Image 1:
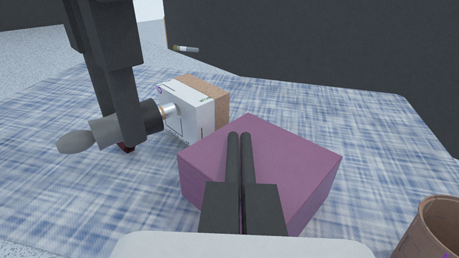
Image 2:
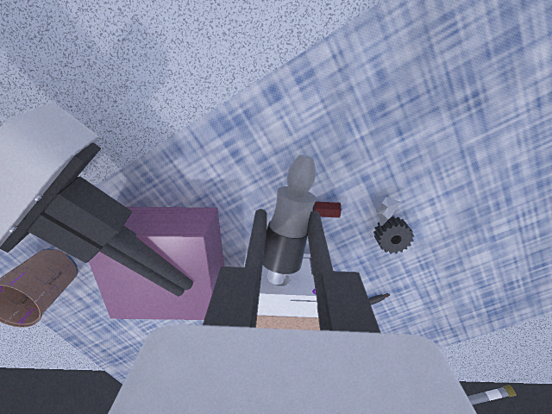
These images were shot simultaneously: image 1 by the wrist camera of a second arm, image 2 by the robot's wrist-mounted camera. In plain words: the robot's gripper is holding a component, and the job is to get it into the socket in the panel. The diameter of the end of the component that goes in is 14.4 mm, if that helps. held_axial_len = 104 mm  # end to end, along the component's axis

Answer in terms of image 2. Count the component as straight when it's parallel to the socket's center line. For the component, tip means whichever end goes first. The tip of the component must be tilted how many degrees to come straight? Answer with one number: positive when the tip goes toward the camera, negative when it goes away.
-3°
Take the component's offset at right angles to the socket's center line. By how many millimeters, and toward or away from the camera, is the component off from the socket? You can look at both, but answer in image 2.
6 mm toward the camera.
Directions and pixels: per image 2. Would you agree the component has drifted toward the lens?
Yes
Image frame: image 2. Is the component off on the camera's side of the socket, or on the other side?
the camera's side
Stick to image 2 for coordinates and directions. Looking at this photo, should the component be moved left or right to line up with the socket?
It should be moved right.
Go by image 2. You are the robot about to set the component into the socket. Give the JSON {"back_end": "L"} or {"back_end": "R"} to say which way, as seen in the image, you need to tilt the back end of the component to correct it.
{"back_end": "L"}
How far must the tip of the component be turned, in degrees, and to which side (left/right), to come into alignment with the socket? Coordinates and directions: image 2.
10 degrees, right
